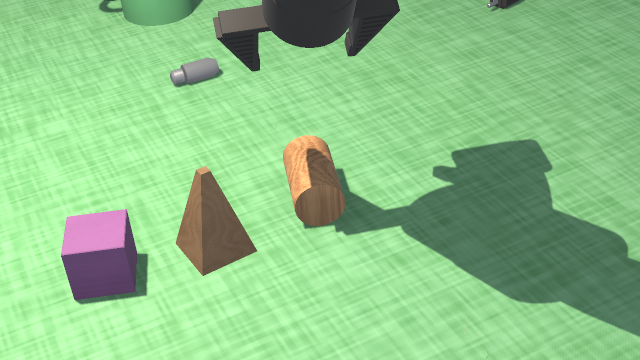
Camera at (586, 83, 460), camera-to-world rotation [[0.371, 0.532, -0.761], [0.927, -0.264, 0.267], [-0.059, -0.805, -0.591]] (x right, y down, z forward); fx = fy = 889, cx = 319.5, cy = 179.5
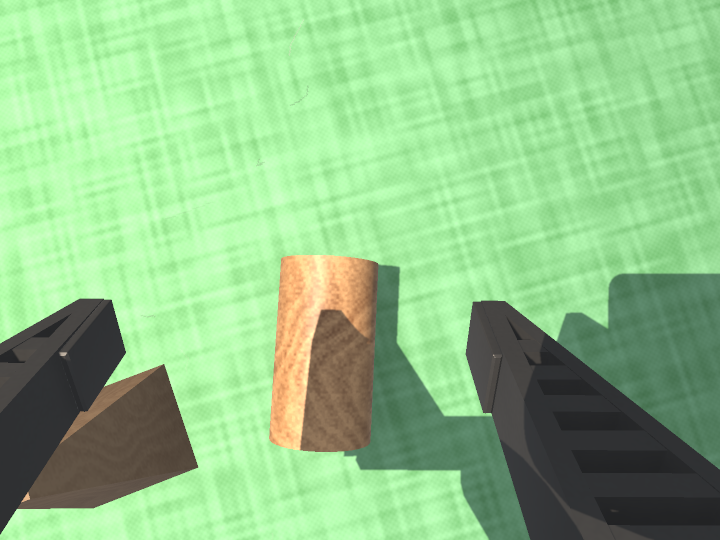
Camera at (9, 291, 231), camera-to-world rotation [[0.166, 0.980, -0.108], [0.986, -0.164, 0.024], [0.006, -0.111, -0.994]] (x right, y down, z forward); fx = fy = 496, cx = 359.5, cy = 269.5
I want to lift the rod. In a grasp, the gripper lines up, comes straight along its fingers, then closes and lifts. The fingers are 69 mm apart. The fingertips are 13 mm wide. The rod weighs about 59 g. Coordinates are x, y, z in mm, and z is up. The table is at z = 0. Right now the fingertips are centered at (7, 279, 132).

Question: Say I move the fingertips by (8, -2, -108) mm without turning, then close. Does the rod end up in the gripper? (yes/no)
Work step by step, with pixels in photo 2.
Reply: Open fingertips: (241, 344) and (408, 345)
Their height above the table: 24 mm
Way in: clear.
The fingers overlap it by 26 mm from their tips.
Width at the pads: 41 mm
Once gripped, the pads press on it about 5° from head-on.
Weight: about 59 g
Center of mass: (325, 348)
The pads can hold that.
Answer: yes

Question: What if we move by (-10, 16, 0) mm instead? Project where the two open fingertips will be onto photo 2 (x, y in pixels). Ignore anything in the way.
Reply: (195, 263) and (538, 265)

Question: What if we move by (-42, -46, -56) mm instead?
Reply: (41, 218) and (260, 219)

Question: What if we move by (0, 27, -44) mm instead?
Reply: (285, 310) and (526, 311)

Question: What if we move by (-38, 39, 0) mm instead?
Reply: (286, 111) and (616, 114)

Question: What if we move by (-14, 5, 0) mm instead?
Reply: (136, 252) and (479, 254)

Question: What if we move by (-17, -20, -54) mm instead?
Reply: (132, 282) and (356, 283)
